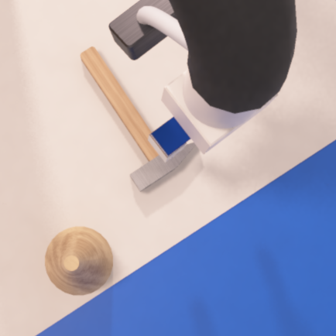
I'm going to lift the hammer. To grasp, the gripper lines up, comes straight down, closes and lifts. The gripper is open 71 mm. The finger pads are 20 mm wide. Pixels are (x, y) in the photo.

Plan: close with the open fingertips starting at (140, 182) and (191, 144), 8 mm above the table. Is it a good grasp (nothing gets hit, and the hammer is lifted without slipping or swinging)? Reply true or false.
false
